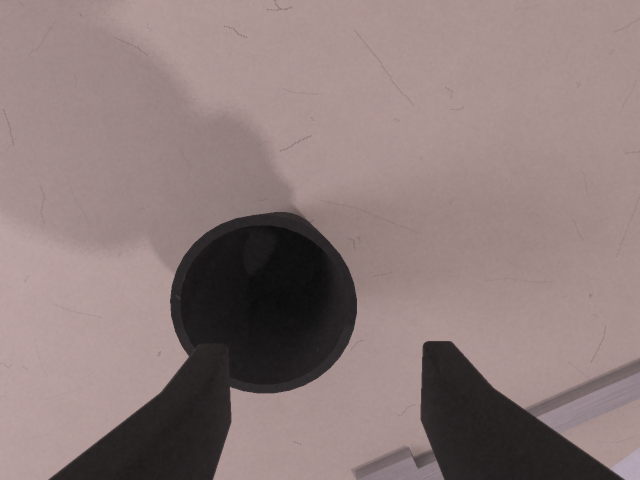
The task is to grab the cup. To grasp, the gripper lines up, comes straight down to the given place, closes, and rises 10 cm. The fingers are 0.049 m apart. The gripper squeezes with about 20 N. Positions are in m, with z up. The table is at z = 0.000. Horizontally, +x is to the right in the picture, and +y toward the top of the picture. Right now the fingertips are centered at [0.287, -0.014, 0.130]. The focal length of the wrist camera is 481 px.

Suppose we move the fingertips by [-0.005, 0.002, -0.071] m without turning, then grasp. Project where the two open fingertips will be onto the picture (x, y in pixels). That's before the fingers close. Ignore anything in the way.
[249, 294] and [372, 293]

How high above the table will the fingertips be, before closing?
0.060 m

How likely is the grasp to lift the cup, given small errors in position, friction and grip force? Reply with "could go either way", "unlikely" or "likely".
likely
